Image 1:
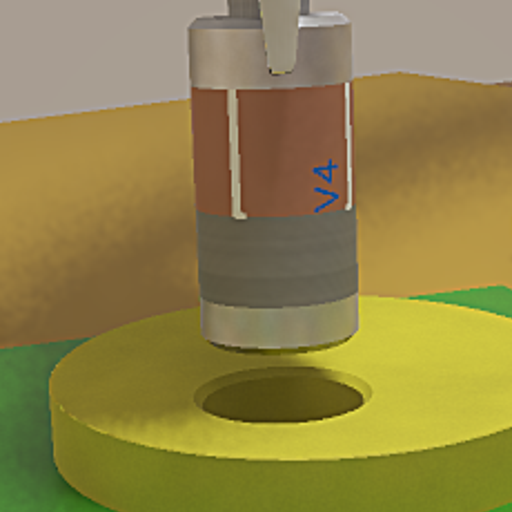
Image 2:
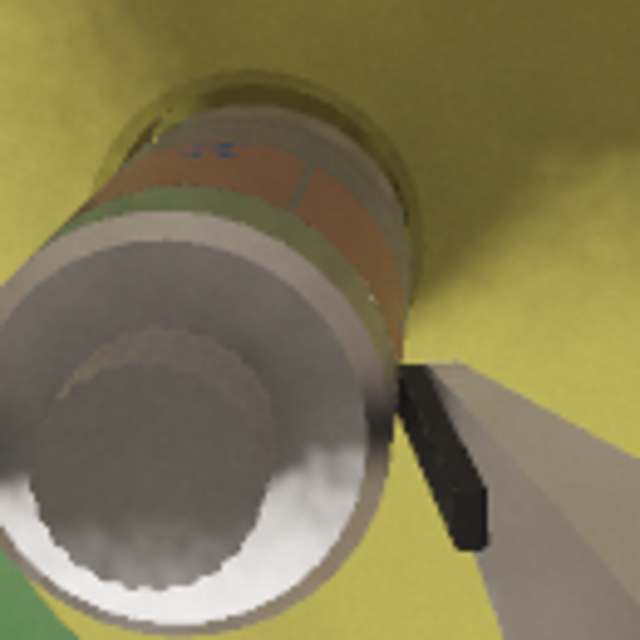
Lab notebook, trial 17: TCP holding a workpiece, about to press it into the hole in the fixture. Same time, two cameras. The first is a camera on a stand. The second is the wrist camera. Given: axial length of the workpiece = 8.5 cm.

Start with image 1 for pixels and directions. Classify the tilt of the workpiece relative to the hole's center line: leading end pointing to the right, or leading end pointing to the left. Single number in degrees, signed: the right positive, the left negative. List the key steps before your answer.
Leading end at [280, 337]
50 mm back along its center line: [272, 119]
If it were straight, that would be at [273, 121]
The difference has a component of 0.5 px to the left
At about 4.49 px/mm, that's 0.5 / 4.49 = 0.1 mm
Its rear end leans asin(0.1 / 50) = 0° that way
Answer: 0
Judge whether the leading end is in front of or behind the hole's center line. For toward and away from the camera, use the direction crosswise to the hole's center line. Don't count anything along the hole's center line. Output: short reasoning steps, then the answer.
Image 1: leading end at [280, 337], hole at [282, 393]
Image 2: leading end at [253, 260], hole at [252, 240]
Let g be the gap along the axis, d the offset away from image 1's camera, and s the offset to the right in image 1
s ≈ -0.2 mm
In image 1 it looks 12.7 mm out along the axis: 0.95 g + 0.32 d = 12.7
In image 2 it looks 1.5 mm across the axis (right is positive): 0.77 d + 0.64 s = 1.5
Solving: g = 12.7 mm, d = 2.1 mm
Answer: behind
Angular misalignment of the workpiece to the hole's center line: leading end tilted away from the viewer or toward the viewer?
toward
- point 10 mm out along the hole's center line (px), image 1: [281, 351]
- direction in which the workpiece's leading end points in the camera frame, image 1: [0.03, 0.98, 0.19]
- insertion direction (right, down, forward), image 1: [0.03, 0.97, 0.25]
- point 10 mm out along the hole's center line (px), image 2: [238, 257]
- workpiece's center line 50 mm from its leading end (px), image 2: [200, 366]
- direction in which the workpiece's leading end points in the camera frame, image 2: [0.14, -0.21, 0.97]
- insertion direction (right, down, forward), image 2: [0.20, -0.21, 0.96]
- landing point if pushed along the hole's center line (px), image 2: [269, 239]
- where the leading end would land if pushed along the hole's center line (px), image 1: [282, 390]
